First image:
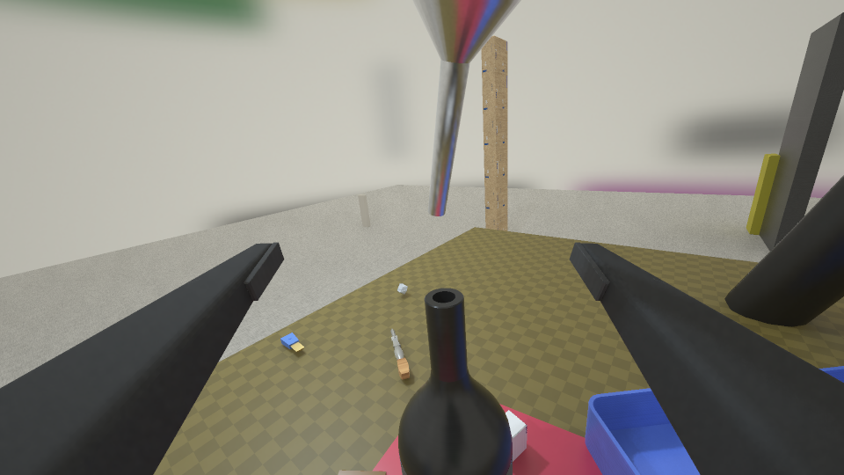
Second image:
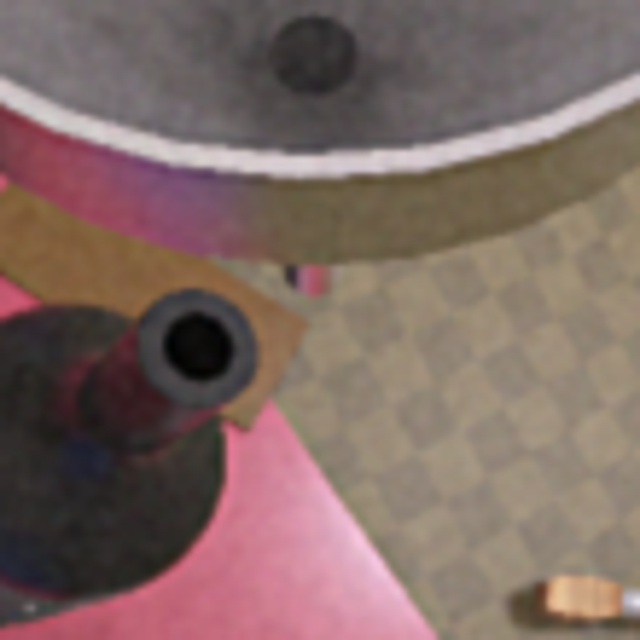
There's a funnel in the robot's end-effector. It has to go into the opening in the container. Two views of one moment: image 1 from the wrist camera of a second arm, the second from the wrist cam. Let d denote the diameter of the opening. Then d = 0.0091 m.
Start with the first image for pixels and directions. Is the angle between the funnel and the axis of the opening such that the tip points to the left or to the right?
left

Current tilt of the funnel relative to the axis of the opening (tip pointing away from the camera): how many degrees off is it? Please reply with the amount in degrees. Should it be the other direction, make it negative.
19.0

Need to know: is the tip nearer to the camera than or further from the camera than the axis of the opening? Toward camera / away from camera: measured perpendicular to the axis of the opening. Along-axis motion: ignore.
further

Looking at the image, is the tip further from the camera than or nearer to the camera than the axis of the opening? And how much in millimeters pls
further, 1.6 mm
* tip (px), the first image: (436, 211)
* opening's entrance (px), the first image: (443, 296)
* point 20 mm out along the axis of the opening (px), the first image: (440, 248)
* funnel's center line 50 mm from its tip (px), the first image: (457, 48)
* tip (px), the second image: (314, 266)
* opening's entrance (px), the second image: (199, 347)
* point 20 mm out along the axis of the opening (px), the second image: (253, 300)
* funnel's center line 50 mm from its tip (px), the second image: (313, 35)
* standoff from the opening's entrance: 33.6 mm
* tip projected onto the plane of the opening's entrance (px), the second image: (211, 351)
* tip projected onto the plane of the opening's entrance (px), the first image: (442, 294)
